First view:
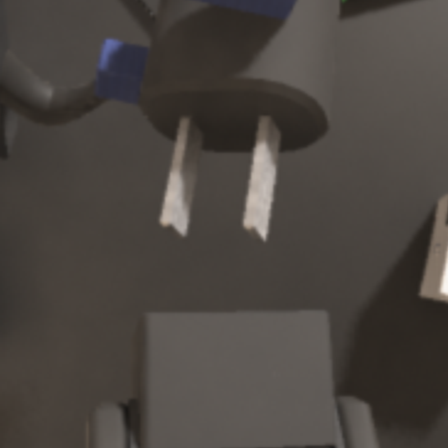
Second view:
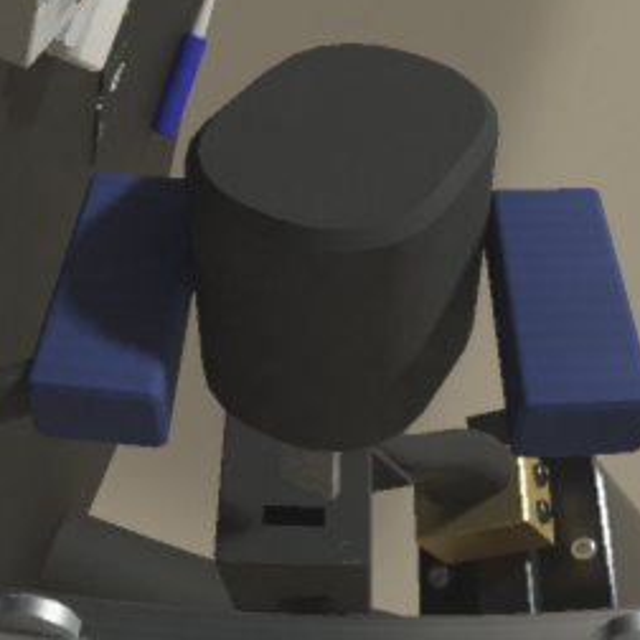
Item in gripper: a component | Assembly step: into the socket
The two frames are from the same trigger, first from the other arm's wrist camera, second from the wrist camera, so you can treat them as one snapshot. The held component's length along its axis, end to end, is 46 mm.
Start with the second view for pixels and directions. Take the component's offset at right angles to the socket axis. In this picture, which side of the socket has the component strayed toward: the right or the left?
It has strayed toward the right.
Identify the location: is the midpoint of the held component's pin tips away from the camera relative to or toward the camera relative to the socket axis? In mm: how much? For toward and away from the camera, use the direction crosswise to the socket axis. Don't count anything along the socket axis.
3.1 mm toward
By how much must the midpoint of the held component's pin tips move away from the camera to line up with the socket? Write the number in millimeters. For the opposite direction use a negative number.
3.1
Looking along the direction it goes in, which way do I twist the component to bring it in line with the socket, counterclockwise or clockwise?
Twist it 28.5° counterclockwise.
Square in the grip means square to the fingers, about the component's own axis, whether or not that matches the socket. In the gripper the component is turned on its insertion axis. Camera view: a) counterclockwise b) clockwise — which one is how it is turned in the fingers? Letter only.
b
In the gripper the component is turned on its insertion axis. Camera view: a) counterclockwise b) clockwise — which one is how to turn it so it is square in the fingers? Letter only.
a
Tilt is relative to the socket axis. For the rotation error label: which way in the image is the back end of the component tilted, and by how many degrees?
Right, 3.3°
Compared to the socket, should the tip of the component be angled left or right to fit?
Right.
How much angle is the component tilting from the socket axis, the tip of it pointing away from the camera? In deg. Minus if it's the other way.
-11.7
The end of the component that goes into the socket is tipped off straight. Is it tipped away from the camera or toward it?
toward
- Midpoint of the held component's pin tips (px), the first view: (212, 233)
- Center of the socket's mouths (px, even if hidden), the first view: (225, 325)
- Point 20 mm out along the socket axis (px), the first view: (220, 199)
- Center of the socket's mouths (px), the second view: (295, 469)
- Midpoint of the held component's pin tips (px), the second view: (338, 447)
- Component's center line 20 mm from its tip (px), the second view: (341, 331)
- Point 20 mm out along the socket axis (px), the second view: (285, 398)
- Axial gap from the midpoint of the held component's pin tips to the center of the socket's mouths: 12.4 mm
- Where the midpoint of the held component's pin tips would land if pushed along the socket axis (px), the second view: (341, 488)
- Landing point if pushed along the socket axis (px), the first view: (215, 317)
